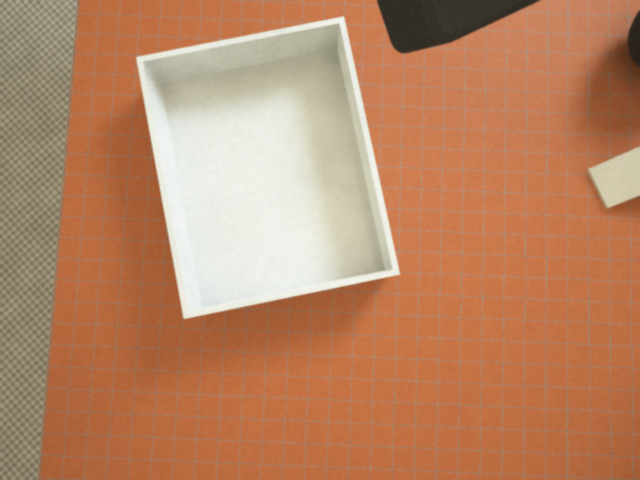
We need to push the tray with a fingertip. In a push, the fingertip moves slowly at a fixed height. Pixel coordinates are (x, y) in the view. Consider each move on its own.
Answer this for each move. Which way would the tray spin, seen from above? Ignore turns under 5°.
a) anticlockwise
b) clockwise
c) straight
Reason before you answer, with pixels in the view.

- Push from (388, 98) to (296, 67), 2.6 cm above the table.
Center of mass: (270, 172)
Looking along the push, its line passes 7.9 cm right of the center of mass.
Pushing on the right turns it counterclockwise.
Answer: a

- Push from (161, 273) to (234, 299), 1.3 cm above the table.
Center of mass: (270, 172)
Looking along the push, its line passes 10.0 cm right of the center of mass.
Pushing on the right turns it counterclockwise.
Answer: a

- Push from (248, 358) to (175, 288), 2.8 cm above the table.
Center of mass: (270, 172)
Looking along the push, its line passes 10.8 cm left of the center of mass.
Pushing on the left turns it clockwise.
Answer: b

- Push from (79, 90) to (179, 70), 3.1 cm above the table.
Center of mass: (270, 172)
Looking along the push, its line passes 8.4 cm left of the center of mass.
Pushing on the left turns it clockwise.
Answer: b

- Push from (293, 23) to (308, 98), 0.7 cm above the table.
Center of mass: (270, 172)
Looking along the push, its line passes 4.1 cm left of the center of mass.
Pushing on the left turns it clockwise.
Answer: b

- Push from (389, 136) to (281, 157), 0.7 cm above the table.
Center of mass: (270, 172)
Looking along the push, its line passes 1.1 cm right of the center of mass.
Pushing on the right turns it counterclockwise.
Answer: a
